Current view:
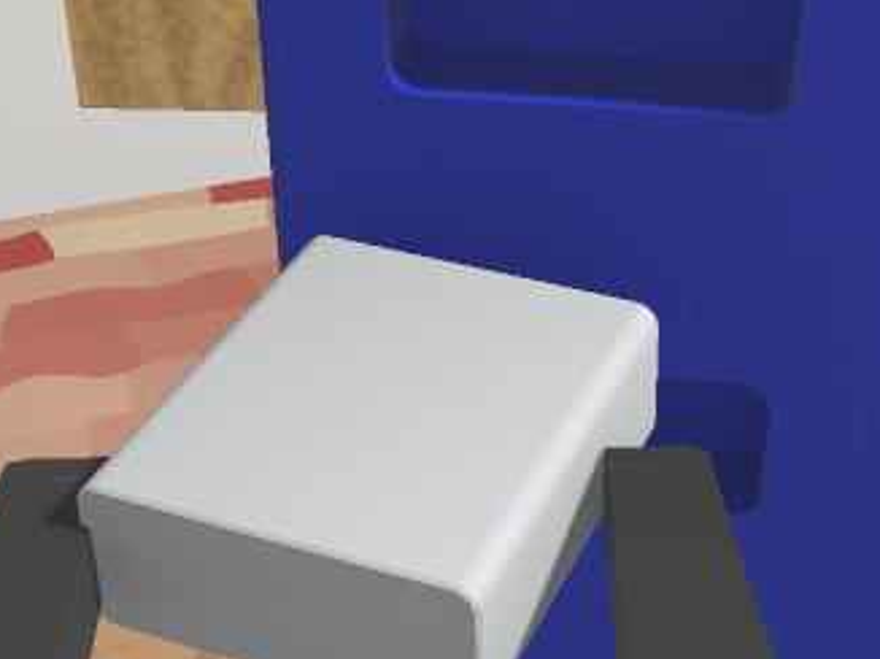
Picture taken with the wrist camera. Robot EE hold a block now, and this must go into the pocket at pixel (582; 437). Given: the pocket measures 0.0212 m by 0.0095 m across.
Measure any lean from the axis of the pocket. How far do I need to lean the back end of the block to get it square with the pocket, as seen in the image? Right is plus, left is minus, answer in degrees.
13°

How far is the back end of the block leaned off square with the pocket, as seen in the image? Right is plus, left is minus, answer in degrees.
-13°

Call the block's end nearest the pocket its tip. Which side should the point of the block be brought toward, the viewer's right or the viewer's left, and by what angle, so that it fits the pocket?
The viewer's left, 13°

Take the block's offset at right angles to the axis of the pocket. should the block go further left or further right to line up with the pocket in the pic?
further right

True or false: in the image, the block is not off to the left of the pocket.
False

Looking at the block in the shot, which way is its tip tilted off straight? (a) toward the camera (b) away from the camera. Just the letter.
a

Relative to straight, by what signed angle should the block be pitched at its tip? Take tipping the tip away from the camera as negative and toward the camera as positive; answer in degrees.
-3°

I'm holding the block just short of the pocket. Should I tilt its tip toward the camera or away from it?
Away from the camera.

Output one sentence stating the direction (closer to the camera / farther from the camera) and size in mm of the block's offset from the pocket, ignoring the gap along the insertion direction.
The block is 8.1 mm closer to the camera.

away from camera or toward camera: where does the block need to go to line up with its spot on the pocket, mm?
away from camera, 8.1 mm
